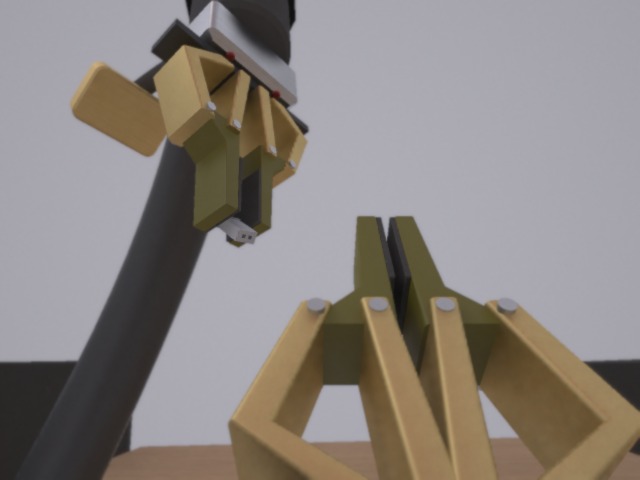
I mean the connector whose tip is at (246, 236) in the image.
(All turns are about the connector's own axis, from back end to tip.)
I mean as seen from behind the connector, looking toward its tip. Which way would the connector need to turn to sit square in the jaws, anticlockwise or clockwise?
Anticlockwise
